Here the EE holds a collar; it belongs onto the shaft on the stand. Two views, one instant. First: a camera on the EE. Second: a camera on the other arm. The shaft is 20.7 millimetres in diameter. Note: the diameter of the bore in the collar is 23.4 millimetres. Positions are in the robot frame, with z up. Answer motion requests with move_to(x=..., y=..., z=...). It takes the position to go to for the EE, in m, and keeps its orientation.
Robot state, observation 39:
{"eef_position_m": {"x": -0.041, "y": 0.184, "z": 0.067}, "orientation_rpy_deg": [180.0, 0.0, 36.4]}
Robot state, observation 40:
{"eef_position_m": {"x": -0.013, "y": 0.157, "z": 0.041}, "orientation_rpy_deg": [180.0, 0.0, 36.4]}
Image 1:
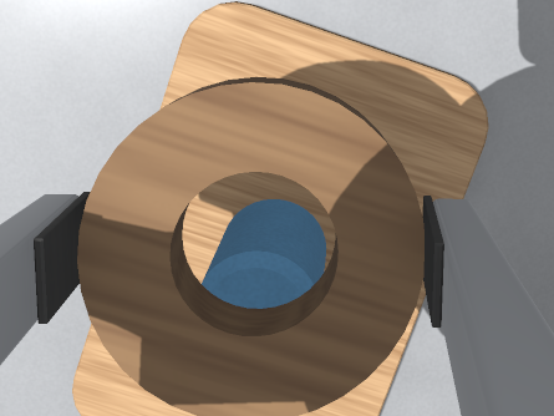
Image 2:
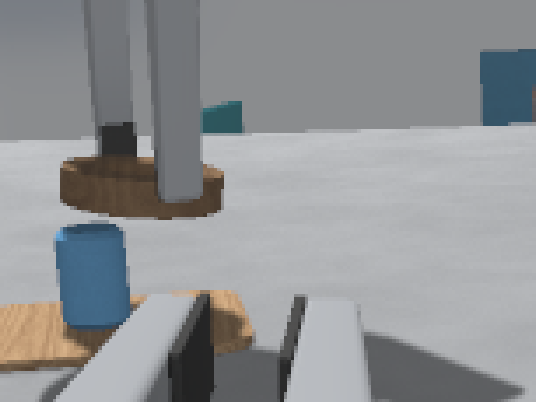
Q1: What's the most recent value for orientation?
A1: [180.0, 0.0, 36.4]
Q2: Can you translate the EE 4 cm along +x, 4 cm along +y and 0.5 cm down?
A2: move_to(x=0.027, y=0.197, z=0.036)
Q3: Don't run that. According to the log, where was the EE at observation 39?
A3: {"x": -0.041, "y": 0.184, "z": 0.067}
